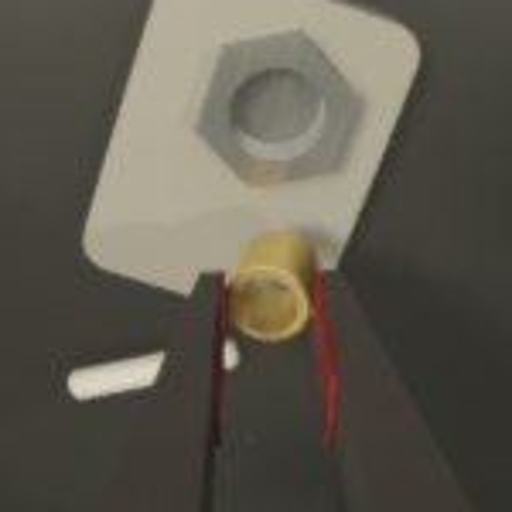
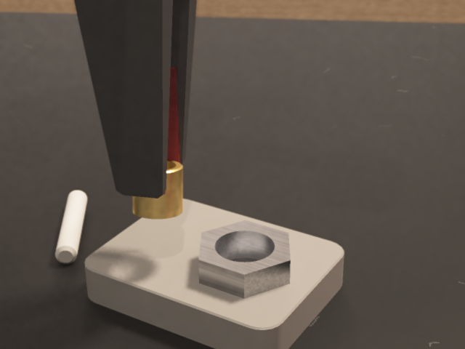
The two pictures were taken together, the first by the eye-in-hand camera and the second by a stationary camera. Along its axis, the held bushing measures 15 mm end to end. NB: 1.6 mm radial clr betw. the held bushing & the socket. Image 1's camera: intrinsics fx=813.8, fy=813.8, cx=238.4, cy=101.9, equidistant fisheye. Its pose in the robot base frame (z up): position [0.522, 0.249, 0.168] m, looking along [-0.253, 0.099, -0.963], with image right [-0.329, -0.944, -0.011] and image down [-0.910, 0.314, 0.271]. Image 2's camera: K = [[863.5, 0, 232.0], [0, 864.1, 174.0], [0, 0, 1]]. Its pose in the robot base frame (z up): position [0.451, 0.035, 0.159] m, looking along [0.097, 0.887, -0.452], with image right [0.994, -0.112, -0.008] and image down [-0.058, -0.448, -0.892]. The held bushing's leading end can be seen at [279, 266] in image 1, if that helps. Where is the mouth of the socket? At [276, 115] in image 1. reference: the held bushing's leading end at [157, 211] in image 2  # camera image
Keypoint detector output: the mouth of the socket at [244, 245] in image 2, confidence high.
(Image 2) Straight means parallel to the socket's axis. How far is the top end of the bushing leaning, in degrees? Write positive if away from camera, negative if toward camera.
+11.1°
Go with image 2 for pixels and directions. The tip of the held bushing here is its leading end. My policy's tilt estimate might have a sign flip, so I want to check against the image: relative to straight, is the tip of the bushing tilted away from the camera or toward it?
The tip is tilted toward the camera.
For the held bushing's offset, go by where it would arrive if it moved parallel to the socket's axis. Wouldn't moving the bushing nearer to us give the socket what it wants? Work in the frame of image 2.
Yes
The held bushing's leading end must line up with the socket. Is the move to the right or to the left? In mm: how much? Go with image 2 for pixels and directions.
26 mm right
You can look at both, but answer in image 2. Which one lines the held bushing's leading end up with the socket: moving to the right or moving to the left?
Right
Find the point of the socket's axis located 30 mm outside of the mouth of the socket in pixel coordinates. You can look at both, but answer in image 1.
[283, 171]
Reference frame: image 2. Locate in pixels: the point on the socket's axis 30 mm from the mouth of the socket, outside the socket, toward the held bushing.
[244, 157]
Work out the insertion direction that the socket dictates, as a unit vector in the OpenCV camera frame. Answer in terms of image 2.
[0.01, 0.89, 0.45]
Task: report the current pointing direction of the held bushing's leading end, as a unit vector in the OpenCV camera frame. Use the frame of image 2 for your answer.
[-0.02, 0.96, 0.27]
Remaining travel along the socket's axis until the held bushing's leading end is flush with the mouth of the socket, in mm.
9 mm
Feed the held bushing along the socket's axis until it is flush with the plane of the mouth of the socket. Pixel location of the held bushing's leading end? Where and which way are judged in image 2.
[159, 237]
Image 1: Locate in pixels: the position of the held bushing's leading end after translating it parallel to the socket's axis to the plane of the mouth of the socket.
[278, 245]
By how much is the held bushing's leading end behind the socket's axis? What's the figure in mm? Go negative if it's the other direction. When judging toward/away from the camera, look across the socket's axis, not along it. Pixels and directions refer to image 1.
27
